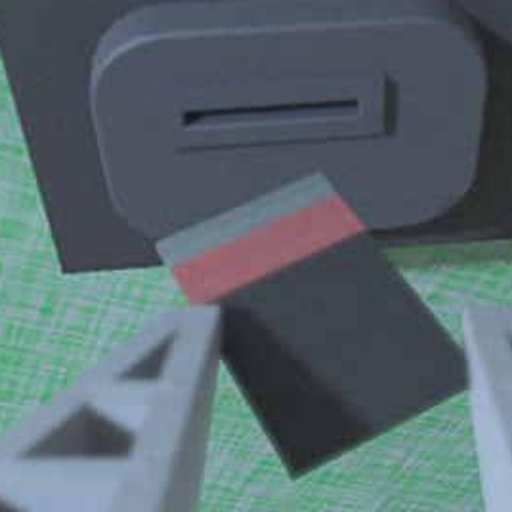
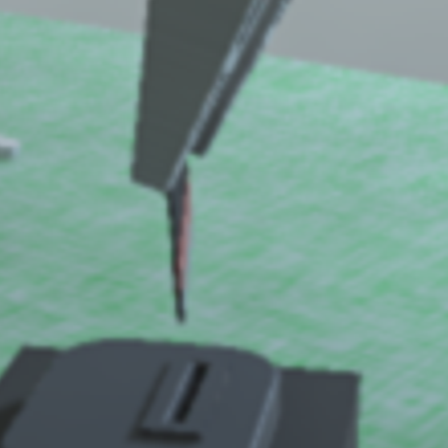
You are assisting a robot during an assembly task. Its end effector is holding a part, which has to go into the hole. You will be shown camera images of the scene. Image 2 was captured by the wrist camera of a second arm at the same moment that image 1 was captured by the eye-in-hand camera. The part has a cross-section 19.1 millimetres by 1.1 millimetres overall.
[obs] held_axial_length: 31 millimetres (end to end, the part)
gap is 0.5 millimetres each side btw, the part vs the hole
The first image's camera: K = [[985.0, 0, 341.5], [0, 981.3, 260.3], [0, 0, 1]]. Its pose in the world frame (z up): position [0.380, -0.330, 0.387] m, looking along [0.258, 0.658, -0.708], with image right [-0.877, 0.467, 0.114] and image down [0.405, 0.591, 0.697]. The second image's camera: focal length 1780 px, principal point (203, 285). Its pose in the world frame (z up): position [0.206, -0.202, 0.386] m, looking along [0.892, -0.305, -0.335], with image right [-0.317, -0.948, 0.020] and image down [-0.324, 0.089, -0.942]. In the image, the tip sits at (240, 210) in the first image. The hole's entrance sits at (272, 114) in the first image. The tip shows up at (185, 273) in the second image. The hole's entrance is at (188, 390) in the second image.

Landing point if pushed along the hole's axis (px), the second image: (184, 376)
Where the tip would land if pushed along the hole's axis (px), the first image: (234, 127)
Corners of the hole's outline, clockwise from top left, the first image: (183, 112), (360, 101), (359, 116), (185, 128)
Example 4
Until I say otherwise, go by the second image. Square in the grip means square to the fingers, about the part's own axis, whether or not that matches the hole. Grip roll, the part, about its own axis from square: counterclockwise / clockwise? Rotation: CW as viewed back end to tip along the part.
Counterclockwise
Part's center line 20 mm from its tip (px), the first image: (329, 339)
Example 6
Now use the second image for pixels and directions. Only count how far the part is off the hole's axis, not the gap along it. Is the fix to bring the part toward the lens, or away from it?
Toward the lens, 5 mm.
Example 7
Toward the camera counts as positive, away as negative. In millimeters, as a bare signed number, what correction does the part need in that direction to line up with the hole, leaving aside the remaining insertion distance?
5
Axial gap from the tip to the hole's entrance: 15 mm
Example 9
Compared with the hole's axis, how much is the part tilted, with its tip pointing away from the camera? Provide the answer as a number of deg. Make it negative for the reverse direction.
+22
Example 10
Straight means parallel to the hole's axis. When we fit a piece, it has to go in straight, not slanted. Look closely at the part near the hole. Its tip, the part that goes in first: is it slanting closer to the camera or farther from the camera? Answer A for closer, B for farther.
B
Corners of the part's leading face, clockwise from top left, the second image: (186, 227), (194, 226), (185, 322), (176, 322)
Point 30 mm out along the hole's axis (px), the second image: (192, 169)
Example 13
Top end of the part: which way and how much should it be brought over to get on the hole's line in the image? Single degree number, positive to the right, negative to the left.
5°
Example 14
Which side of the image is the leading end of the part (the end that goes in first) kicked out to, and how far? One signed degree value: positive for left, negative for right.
-5°
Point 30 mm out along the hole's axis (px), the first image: (293, 304)
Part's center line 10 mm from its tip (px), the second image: (180, 213)
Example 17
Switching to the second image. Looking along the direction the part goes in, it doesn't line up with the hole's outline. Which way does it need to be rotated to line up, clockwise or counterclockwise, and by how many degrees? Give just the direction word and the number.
clockwise 6
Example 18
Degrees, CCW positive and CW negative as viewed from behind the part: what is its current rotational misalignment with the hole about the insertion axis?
6°
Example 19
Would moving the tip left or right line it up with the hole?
Right
